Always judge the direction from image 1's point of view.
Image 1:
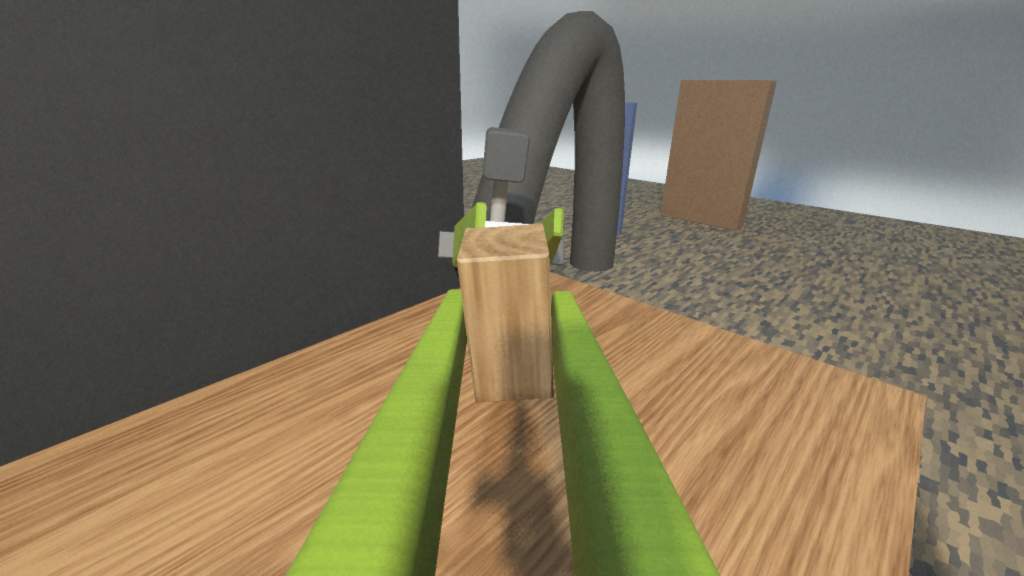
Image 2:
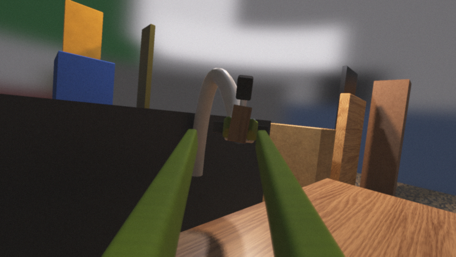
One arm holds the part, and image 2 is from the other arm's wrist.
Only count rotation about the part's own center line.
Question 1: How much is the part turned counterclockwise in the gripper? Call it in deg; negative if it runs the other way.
+5
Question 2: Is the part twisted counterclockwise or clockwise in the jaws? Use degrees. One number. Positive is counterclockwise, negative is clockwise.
+5
